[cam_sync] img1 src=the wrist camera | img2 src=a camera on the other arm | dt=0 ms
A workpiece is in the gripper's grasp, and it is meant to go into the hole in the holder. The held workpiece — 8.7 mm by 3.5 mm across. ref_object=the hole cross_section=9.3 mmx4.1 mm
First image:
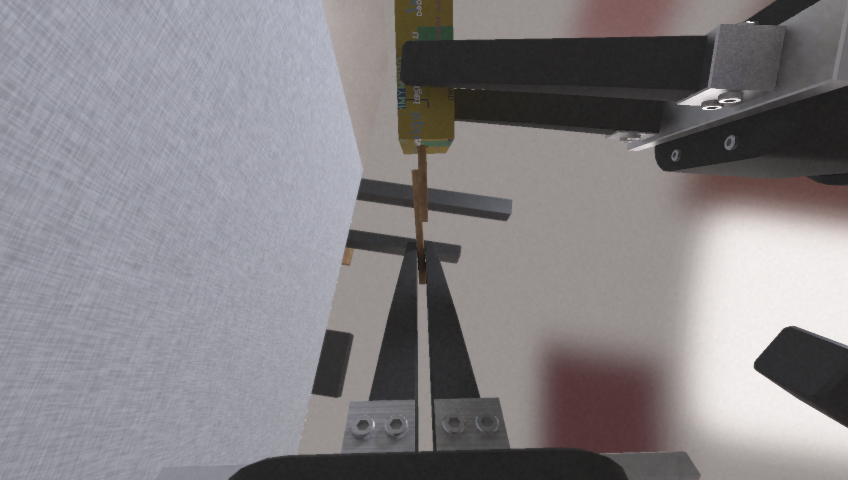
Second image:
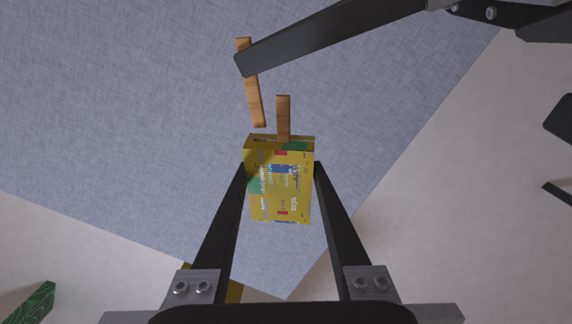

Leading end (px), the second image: (260, 126)
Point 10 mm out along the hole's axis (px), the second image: (259, 126)
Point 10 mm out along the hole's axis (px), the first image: (422, 174)
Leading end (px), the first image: (415, 169)
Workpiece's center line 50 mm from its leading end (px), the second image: (243, 43)
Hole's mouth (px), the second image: (260, 139)
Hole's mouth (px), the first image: (421, 151)
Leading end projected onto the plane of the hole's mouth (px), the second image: (260, 137)
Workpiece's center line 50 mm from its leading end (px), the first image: (422, 276)
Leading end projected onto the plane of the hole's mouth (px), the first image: (415, 151)

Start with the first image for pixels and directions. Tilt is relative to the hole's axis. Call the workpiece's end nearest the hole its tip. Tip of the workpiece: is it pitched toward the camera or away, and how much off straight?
Toward, 5°

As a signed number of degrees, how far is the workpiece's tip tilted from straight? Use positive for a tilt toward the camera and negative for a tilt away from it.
+5°

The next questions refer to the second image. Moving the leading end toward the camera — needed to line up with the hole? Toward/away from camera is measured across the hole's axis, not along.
Yes

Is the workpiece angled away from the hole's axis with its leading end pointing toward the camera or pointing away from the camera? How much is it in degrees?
Away, 1°

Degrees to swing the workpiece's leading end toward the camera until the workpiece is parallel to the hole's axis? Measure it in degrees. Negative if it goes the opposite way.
1
